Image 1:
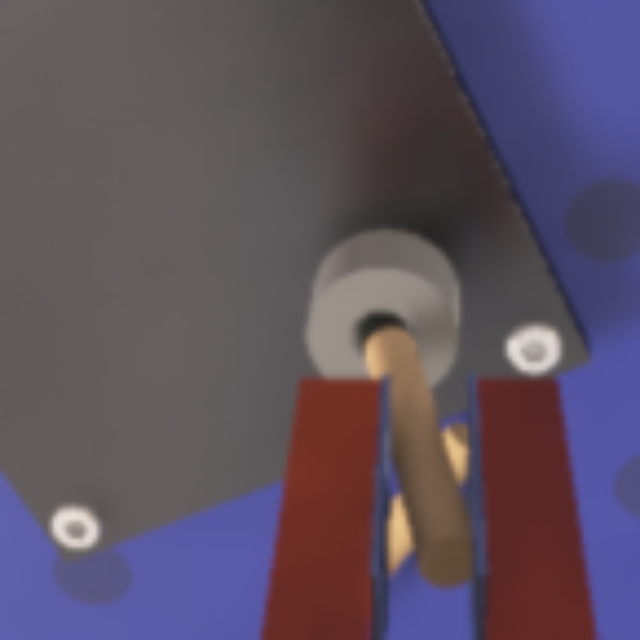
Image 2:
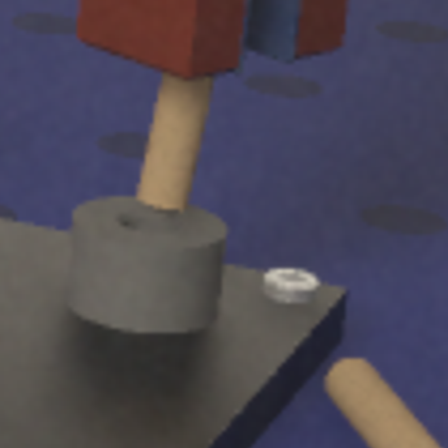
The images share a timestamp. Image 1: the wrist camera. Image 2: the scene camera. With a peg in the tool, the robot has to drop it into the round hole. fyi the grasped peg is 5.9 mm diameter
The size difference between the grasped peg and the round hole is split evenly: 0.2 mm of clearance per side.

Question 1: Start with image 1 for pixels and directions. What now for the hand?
Swing the peg's tail end 10° to the left, pivoting on its tip. Shift the peg 1.1 mm to the left and 0.6 mm toward the viewer. Then slide it straight in.
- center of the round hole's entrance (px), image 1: x=382, y=336
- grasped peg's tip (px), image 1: x=391, y=351
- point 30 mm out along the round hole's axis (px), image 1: x=368, y=485
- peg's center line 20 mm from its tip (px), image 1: x=417, y=445
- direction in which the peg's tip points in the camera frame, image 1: [-0.14, -0.45, 0.88]
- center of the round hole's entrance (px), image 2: x=149, y=222
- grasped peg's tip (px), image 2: x=162, y=202
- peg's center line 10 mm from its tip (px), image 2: x=179, y=118
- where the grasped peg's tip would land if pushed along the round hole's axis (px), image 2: x=160, y=222
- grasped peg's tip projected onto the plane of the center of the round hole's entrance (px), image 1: x=391, y=341

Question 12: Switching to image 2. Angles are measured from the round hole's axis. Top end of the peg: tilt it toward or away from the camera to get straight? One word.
toward
